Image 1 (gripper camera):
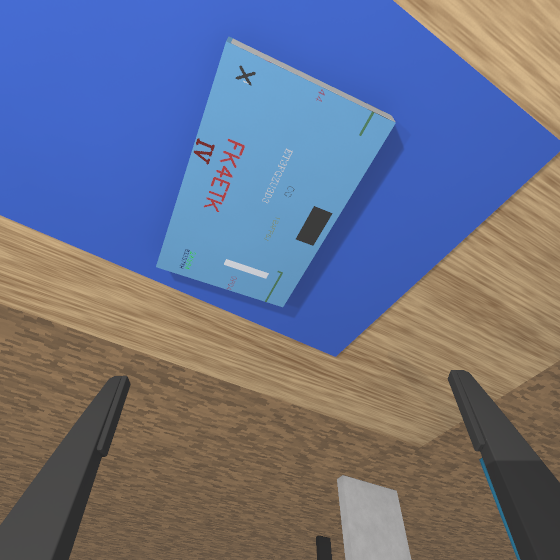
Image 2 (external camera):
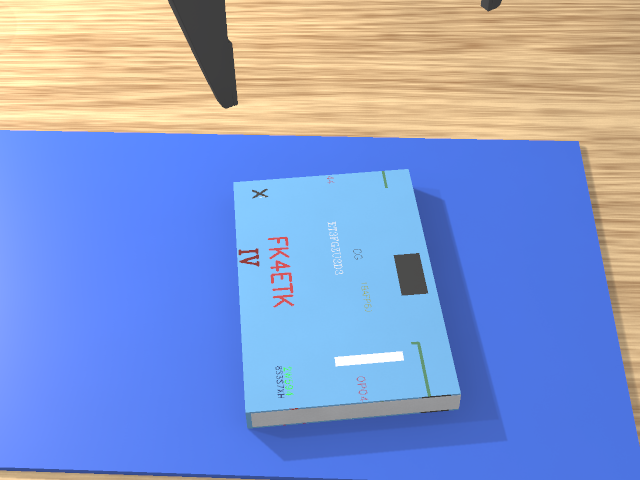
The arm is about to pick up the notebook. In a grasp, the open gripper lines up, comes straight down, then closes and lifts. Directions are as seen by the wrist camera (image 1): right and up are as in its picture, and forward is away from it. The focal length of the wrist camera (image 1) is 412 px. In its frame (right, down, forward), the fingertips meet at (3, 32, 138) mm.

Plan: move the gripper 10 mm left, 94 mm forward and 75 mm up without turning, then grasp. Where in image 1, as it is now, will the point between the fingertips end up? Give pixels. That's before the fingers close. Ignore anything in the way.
(266, 204)

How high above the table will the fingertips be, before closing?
7 mm

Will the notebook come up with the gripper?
Yes

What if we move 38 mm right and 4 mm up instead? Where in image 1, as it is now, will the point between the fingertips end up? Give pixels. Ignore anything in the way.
(402, 363)

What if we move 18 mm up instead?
(288, 324)
